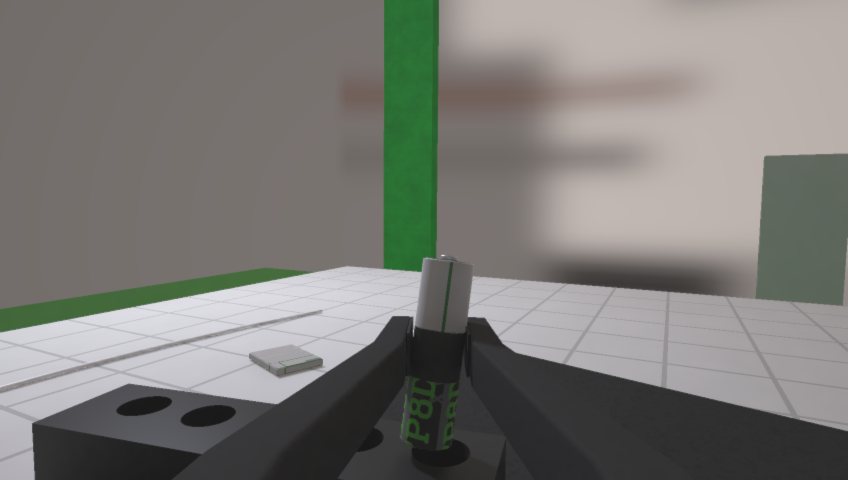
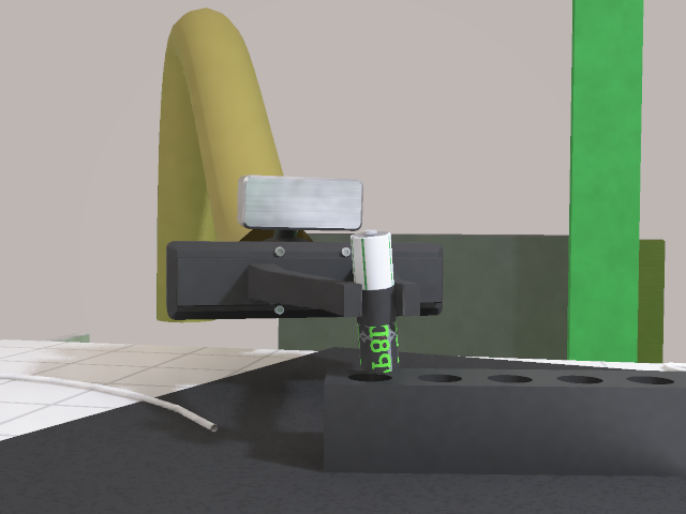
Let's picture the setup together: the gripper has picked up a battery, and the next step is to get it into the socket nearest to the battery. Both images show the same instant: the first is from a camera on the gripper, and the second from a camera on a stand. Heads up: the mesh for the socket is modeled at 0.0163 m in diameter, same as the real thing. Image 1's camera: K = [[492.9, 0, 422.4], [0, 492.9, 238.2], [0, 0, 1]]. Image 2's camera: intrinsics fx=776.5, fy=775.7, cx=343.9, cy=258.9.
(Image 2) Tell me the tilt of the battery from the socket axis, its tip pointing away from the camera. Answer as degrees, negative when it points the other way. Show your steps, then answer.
If it were straight, the battery would be seen about 80° from end-on
It's seen about 72° from end-on
Its upper end leans 80 - 72 = 8° towards the camera, so its tip points away from the camera
So: 8
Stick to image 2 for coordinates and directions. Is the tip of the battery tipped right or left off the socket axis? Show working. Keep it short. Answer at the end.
Tip at (380, 367)
50 mm back along its center line: (370, 234)
If it were straight, that would be at (381, 232)
The difference has a component of 10.8 px left
At about 2.76 px/mm, that's 10.8 / 2.76 = 3.9 mm
Its upper end leans asin(3.9 / 50) = 4° that way, so its tip points right
So: Right
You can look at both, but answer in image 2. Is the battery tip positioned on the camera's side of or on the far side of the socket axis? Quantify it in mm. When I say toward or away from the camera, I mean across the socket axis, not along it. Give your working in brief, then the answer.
Image 2: tip at (380, 367), socket at (369, 377)
Image 1: tip at (425, 441), socket at (440, 451)
Let g be the gap along the axis, d the offset away from image 2's camera, and s the offset to the right in image 2
s ≈ 3.7 mm
In image 2 it looks 3.6 mm out along the axis: 0.98 g + 0.18 d = 3.6
In image 1 it looks 2.4 mm out along the axis: 0.89 g - 0.45 d + 0.12 s = 2.4
Solving: g = 3.3 mm, d = 2.1 mm
So: Far side, 2.1 mm
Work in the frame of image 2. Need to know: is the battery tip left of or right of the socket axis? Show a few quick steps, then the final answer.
Tip at (380, 367), socket at (369, 377)
Gap along the axis ≈ 3.3 mm
Pushed straight in, it lands at (379, 376)
Its miss has a component of 10.1 px right
Scale that way ≈ 2.72 px/mm
Offset = 10.1 / 2.72 = 3.7 mm
So: Right
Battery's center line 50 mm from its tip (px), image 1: (448, 260)
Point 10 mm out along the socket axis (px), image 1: (441, 416)
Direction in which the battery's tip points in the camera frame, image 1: [-0.13, 0.99, -0.05]
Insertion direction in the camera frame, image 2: [-0.01, 1.00, 0.03]
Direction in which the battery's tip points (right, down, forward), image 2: [0.08, 0.98, 0.18]
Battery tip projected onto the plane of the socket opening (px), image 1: (425, 452)
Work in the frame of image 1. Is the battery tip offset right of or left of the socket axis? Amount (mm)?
Left, 4.1 mm
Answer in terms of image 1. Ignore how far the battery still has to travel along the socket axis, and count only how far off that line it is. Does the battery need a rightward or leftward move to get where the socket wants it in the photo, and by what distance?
Rightward, 4.1 mm
